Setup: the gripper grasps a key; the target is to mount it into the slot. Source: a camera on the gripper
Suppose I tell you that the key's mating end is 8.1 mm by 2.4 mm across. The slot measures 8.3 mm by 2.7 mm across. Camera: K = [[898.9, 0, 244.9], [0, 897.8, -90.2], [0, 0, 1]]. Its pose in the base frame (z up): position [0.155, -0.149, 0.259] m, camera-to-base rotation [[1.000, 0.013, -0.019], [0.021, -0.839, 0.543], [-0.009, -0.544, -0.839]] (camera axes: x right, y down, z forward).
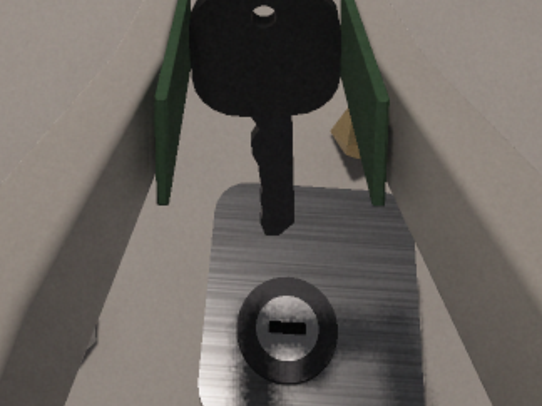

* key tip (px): [272, 230]
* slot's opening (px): [287, 327]
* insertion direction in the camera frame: [0.00, 0.68, 0.73]
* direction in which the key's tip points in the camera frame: [0.04, 0.90, 0.43]
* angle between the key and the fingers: 77.7°
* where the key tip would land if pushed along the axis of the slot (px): [266, 335]

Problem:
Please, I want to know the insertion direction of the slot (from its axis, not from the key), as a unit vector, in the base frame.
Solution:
[-0.01, -0.18, -0.98]

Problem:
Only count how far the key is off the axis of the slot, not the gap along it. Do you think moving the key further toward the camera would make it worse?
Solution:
Yes

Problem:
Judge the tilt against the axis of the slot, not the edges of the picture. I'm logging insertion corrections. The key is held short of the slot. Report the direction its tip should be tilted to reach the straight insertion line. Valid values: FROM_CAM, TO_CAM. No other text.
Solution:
FROM_CAM

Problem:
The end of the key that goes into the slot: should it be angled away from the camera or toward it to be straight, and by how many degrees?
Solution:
Away from the camera, 21.3°

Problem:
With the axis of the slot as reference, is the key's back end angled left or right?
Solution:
left

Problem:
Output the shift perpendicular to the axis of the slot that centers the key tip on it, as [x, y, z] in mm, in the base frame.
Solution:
[4.8, 1.6, -0.3]

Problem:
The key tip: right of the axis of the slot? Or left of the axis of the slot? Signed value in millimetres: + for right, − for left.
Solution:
-4.6

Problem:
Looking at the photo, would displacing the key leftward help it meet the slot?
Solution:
No
